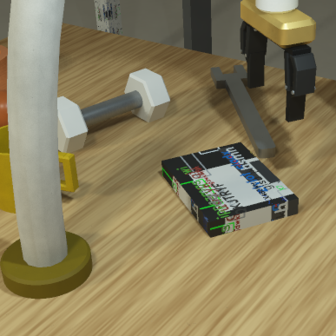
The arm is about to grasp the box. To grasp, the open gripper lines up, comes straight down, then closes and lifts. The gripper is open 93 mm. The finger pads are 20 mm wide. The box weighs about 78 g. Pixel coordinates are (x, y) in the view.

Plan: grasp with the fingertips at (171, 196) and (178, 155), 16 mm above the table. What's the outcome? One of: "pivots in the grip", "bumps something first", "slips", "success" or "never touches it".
slips
